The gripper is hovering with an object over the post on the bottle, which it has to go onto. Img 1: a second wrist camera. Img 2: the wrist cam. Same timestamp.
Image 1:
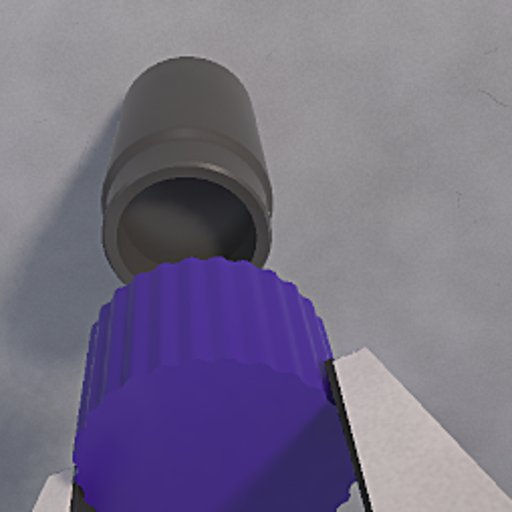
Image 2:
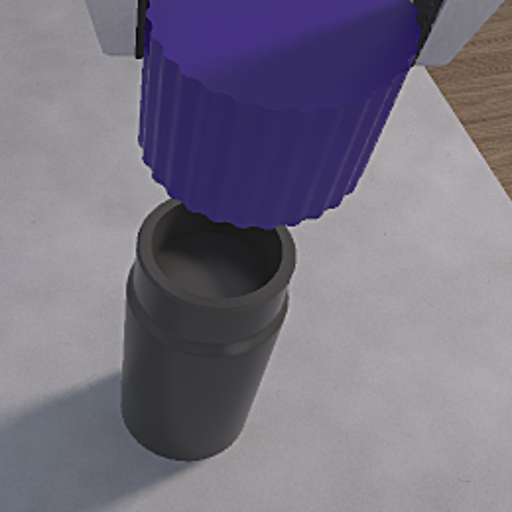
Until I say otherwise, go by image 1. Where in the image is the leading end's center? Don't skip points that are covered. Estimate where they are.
[206, 355]
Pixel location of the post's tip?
[186, 239]
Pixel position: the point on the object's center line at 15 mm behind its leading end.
[211, 418]
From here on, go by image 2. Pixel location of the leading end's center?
[252, 139]
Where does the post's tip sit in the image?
[216, 245]
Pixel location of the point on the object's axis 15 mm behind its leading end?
[269, 67]
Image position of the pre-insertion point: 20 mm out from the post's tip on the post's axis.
[230, 178]
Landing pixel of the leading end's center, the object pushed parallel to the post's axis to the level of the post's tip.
[223, 263]
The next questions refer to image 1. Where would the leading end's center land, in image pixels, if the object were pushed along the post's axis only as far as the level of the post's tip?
[203, 255]
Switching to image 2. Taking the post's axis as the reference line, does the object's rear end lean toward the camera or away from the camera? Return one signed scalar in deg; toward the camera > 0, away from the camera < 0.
3
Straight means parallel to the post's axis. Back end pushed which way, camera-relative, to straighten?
Away from the camera.
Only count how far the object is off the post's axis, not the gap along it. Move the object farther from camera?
Yes
